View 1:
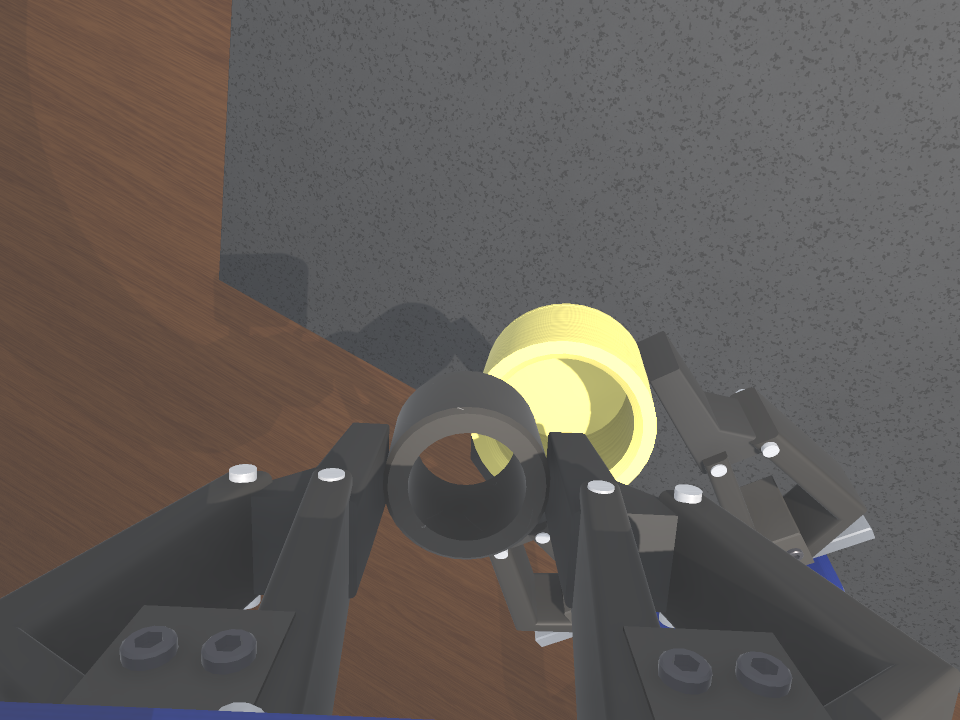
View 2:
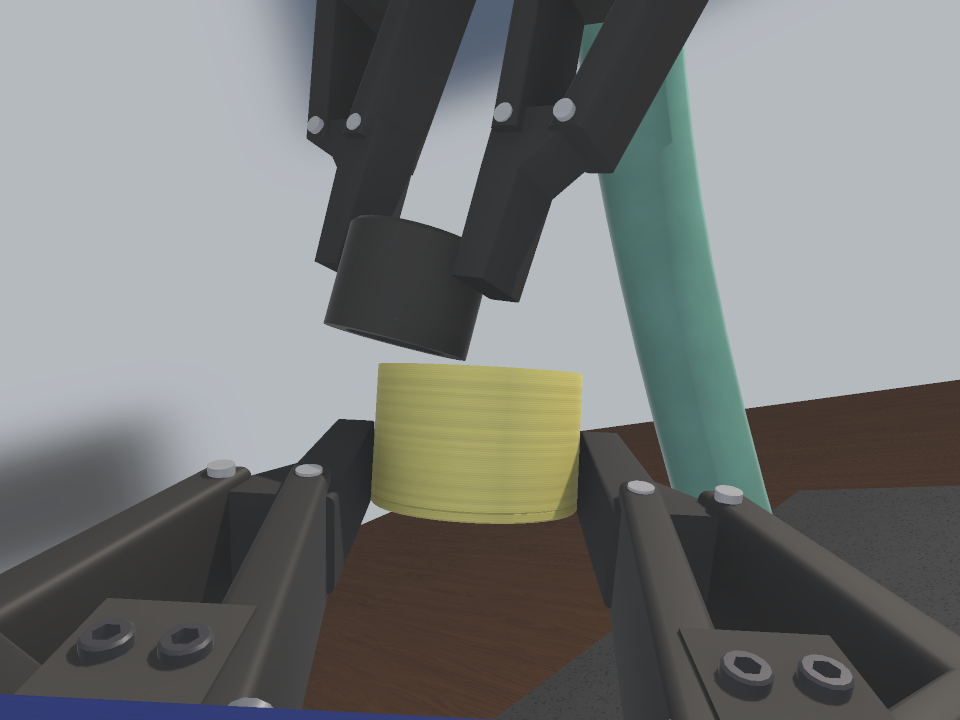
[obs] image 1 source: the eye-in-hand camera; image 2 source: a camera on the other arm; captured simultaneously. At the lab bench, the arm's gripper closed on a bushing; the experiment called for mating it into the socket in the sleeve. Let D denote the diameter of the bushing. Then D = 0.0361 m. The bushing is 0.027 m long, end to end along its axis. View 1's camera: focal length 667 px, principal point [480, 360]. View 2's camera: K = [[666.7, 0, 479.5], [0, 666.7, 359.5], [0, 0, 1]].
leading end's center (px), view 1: [466, 439]
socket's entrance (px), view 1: [561, 427]
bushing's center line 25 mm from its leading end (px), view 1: [467, 484]
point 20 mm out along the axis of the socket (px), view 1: [559, 468]
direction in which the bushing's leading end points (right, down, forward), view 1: [-0.03, -0.28, 0.96]
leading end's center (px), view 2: [395, 342]
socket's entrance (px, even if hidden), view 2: [480, 369]
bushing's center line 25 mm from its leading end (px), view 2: [420, 246]
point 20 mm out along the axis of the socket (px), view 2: [484, 284]
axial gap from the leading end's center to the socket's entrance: 5.9 mm
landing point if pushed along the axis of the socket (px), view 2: [394, 366]
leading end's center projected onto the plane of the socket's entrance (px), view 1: [469, 428]
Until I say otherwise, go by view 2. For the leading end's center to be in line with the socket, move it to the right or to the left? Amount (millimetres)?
right, 20.8 mm
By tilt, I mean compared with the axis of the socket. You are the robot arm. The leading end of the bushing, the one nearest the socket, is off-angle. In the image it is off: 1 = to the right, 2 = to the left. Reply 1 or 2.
2
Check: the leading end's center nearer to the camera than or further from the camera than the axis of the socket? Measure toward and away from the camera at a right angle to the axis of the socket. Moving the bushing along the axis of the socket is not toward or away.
further
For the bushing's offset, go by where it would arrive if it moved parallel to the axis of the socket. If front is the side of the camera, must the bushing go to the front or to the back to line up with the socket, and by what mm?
To the front, 11.6 mm.
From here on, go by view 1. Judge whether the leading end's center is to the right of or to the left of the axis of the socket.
left
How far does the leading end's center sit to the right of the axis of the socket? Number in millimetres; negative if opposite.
-23.1
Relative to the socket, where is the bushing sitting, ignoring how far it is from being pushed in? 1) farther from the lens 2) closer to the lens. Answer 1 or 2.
1
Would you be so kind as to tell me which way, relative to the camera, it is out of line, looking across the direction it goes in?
Away from the camera
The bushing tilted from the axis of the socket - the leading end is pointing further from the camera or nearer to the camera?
further
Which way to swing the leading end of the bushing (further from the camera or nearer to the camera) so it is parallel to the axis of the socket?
nearer
